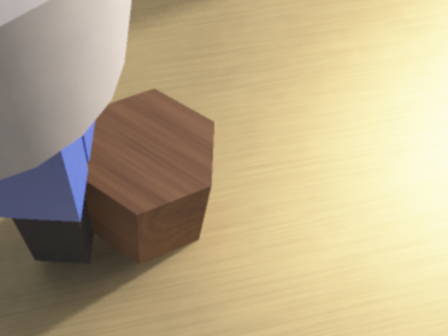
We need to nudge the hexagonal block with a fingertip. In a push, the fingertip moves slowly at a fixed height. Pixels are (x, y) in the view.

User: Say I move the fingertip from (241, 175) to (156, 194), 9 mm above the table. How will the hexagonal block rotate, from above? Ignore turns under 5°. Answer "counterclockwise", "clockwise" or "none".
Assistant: none
